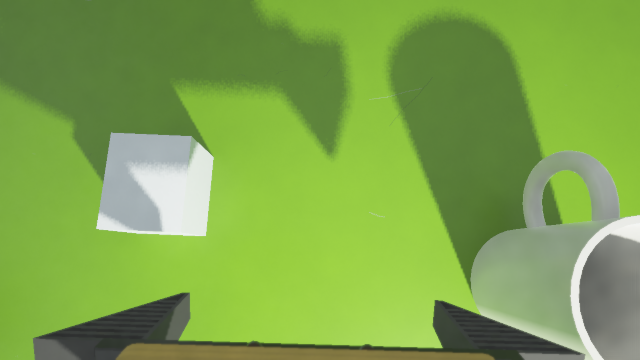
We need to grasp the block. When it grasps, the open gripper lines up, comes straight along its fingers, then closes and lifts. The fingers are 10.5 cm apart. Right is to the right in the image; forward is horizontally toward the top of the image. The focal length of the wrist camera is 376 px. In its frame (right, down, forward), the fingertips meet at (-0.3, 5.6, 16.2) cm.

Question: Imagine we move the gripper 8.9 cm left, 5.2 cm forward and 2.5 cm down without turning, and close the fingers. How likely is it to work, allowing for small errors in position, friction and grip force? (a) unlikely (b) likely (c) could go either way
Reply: b

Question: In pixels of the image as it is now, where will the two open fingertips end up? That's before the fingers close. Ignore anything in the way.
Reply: (40, 194) and (243, 201)

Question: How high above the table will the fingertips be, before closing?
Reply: 4.5 cm

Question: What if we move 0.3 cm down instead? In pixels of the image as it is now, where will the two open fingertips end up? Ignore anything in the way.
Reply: (192, 304) and (431, 311)

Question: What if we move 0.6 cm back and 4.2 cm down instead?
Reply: (214, 305) and (409, 311)
